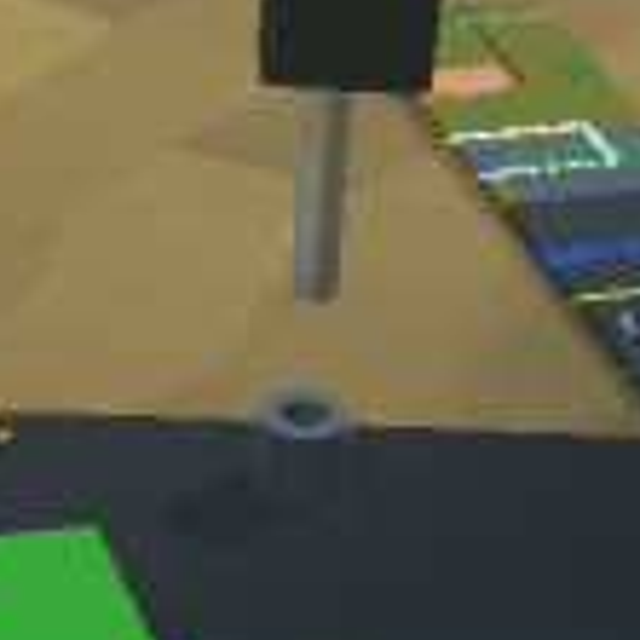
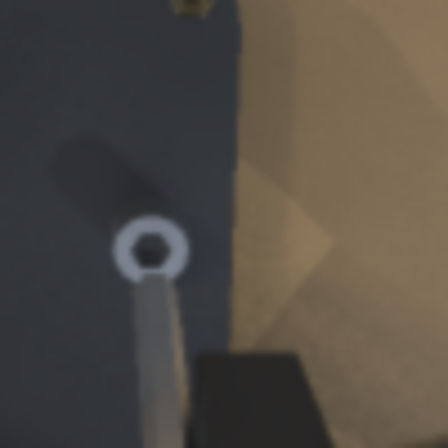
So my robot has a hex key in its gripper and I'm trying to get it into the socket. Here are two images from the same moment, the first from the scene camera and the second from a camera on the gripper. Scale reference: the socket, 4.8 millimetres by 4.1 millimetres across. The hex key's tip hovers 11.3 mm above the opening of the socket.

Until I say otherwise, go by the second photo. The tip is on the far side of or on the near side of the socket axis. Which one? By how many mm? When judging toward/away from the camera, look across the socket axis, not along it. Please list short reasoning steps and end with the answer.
The second photo: tip at [154, 289], socket at [151, 251]
The first photo: tip at [312, 293], socket at [303, 413]
Let g be the gap along the axis, d the offset away from the second photo's camera, and s the offset to the right in the second photo
s ≈ 0.0 mm
In the second photo it looks 4.0 mm out along the axis: 0.36 g + 0.93 d = 4.0
In the first photo it looks 9.8 mm out along the axis: 0.87 g + 0.08 d + 0.49 s = 9.8
Solving: g = 11.3 mm, d = -0.1 mm
Final answer: Near side, 0.1 mm
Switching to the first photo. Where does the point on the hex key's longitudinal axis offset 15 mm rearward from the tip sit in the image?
[324, 125]
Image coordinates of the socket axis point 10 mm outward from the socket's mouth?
[311, 307]
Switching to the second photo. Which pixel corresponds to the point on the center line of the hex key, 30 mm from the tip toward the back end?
[165, 412]
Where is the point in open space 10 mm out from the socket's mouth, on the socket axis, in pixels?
[154, 285]
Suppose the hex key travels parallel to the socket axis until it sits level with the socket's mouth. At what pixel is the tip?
[150, 251]
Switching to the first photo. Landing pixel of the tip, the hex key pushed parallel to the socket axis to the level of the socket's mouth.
[303, 413]
